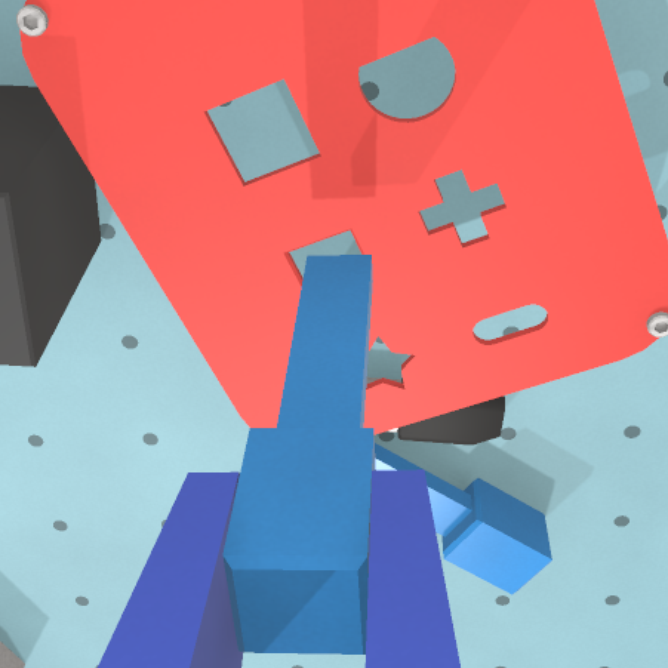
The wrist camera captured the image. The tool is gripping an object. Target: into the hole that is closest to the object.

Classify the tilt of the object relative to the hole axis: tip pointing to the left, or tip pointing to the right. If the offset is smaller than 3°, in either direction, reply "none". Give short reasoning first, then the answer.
Tip at [340, 266]
50 mm back along its center line: [316, 469]
If it were straight, that would be at [320, 469]
The difference has a component of 4.0 px to the left
At about 8.01 px/mm, that's 4.0 / 8.01 = 0.5 mm
Its tail end leans asin(0.5 / 50) = 1° that way, so its tip points to the right
Answer: none

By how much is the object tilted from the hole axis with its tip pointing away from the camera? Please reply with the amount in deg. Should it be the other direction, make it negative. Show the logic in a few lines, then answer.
Tip at [340, 266]
50 mm back along its center line: [316, 469]
If it were straight, that would be at [320, 469]
The difference has a component of 0.3 px nearer to the camera
At about 6.03 px/mm, that's 0.3 / 6.03 = 0.0 mm
Its tail end leans asin(0.0 / 50) = 0° that way
Answer: 0

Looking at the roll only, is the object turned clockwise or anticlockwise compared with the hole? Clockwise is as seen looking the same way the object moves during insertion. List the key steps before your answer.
Across its tip, its midline runs from [312, 267] to [368, 266]
Matched to the hole, that would run from [315, 275] to [366, 257]
So it's rolled about 21° clockwise
Answer: Clockwise

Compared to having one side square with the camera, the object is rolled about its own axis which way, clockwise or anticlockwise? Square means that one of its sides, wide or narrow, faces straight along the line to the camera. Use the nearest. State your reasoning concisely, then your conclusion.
Across its tip, its midline runs from [312, 267] to [368, 266]
Square to the camera, that would run from [312, 263] to [368, 270]
So it's rolled about 9° anticlockwise
Answer: Anticlockwise

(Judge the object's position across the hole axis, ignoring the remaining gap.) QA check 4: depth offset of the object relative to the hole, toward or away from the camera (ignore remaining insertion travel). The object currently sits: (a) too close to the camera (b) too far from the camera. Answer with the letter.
a
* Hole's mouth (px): [326, 258]
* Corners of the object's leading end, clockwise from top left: [311, 257], [367, 256], [368, 276], [313, 277]
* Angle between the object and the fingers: 1°
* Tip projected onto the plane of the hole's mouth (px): [343, 237]
